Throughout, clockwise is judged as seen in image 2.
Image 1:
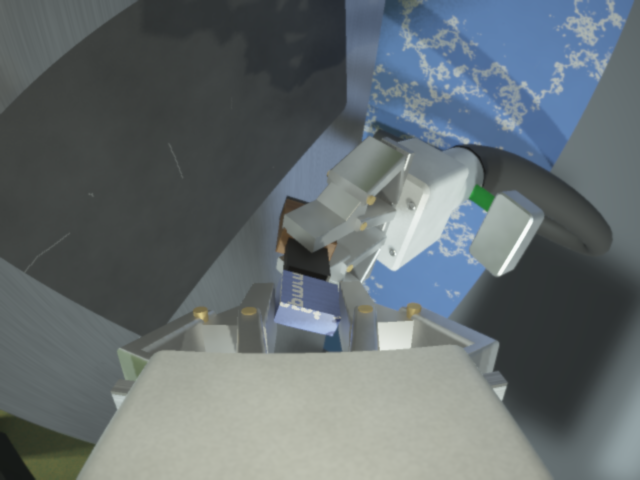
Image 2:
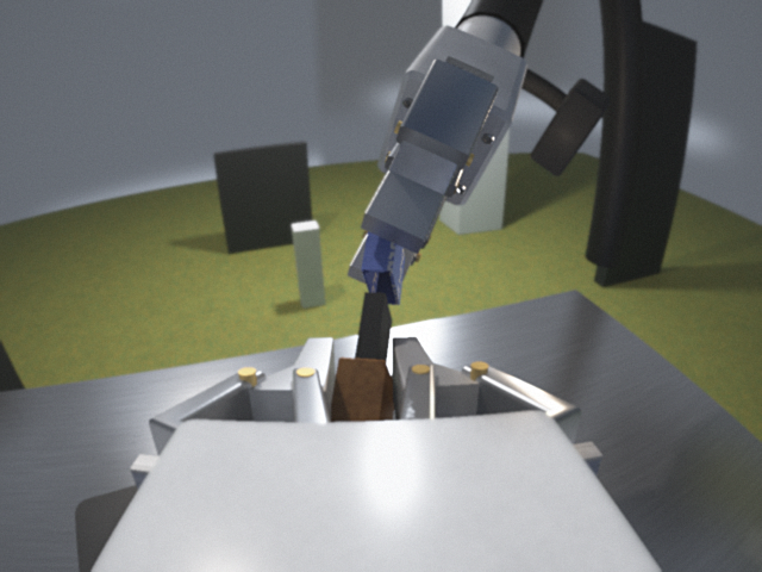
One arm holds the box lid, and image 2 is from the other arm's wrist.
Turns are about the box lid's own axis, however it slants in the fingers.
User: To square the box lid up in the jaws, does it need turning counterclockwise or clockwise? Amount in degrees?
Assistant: clockwise, 20°

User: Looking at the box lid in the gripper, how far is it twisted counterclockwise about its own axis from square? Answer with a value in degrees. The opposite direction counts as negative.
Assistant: +20

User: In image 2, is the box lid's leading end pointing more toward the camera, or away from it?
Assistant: toward
